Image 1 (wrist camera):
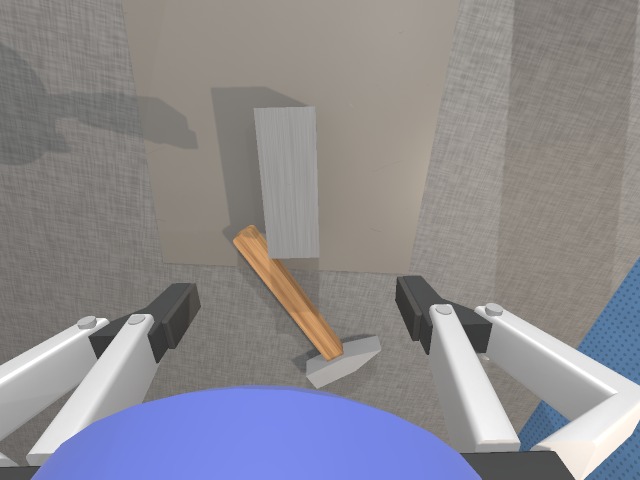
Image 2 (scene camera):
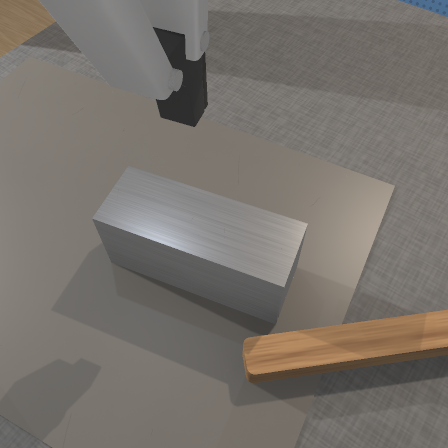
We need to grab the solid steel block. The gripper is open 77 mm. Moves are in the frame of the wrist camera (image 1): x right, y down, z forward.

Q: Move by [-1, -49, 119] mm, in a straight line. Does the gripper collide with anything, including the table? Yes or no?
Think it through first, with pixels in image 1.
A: Path of the gripper's tip: [297, 291] to [307, 203]
Height above the table: 157 mm to 28 mm
Nothing is in the way.
Answer: No
